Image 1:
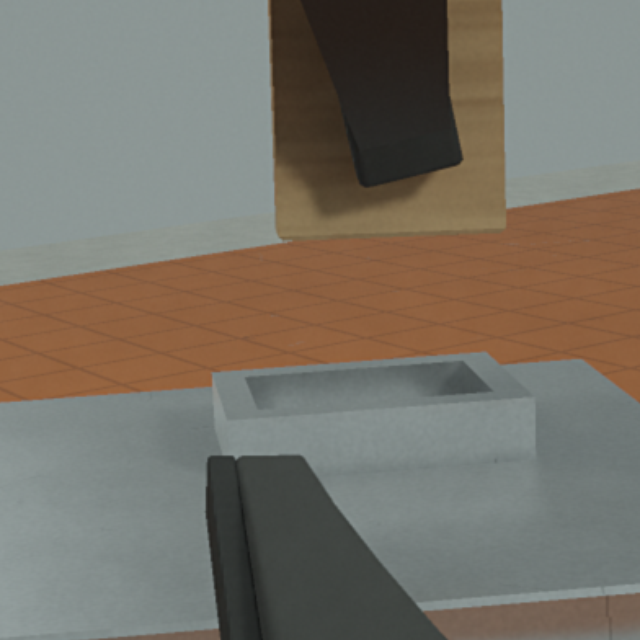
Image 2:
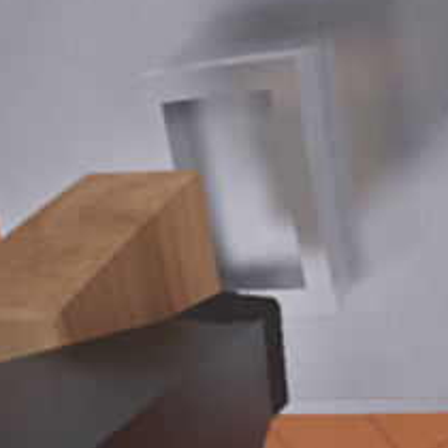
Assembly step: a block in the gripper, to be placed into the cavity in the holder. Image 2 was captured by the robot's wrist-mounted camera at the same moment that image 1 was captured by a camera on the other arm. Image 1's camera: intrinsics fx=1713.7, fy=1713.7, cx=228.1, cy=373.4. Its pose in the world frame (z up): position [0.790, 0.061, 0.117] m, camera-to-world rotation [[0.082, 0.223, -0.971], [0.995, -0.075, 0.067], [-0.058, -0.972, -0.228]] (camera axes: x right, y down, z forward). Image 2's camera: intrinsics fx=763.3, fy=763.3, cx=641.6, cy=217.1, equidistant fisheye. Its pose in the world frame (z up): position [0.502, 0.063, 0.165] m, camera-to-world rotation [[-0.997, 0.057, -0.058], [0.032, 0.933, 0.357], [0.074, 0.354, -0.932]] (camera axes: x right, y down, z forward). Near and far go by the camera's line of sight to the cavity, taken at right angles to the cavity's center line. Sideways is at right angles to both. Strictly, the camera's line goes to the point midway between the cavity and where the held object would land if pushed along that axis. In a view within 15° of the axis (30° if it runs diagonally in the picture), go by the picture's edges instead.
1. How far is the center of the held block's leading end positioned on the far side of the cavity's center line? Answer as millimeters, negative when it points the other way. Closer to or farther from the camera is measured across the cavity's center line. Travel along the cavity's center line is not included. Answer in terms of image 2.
4

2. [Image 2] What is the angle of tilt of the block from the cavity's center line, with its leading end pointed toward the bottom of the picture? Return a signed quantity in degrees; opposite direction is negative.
-4

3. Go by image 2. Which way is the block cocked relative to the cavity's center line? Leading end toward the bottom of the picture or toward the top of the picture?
Up

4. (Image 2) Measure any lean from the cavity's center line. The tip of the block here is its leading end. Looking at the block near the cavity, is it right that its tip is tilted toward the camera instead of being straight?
No

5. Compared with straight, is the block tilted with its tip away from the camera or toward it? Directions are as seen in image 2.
It's tilted with its tip away from the camera.

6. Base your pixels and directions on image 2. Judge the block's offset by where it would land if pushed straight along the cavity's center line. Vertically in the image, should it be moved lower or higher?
Higher
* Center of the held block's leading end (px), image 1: [386, 234]
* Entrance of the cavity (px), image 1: [364, 384]
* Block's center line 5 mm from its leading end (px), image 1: [385, 197]
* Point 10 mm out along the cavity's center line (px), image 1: [361, 314]
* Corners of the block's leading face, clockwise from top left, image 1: [280, 235], [483, 227], [500, 233], [283, 241]
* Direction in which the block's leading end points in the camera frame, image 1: [0.04, 0.99, 0.13]
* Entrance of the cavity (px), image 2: [232, 197]
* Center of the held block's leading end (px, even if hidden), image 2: [162, 276]
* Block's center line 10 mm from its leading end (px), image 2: [134, 312]
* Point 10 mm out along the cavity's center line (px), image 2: [204, 220]
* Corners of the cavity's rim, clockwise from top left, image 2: [161, 102], [270, 89], [307, 289], [202, 292]
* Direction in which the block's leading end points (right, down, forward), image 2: [-0.17, -0.37, 0.91]
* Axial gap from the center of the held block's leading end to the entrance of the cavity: 21 mm
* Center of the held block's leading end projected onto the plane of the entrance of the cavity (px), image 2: [225, 219]
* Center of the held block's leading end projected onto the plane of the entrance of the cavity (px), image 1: [392, 385]

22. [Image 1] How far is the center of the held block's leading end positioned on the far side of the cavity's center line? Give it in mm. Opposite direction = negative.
-2

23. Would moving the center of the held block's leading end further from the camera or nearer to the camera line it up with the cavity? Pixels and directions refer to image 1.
Further

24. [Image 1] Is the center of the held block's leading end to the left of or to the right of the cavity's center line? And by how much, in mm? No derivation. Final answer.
4 mm right
